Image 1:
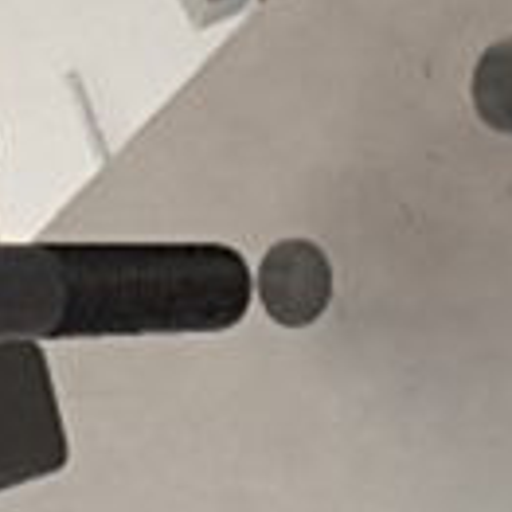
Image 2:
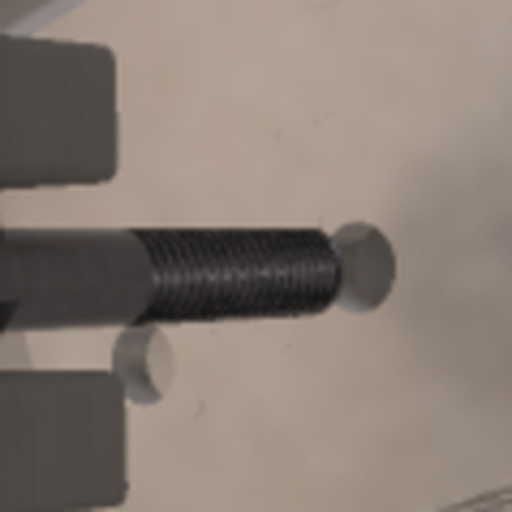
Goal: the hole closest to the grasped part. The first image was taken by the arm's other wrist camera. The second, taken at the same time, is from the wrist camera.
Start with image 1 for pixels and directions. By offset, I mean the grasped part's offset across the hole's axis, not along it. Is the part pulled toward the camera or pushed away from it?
pushed
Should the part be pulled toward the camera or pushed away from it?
pulled
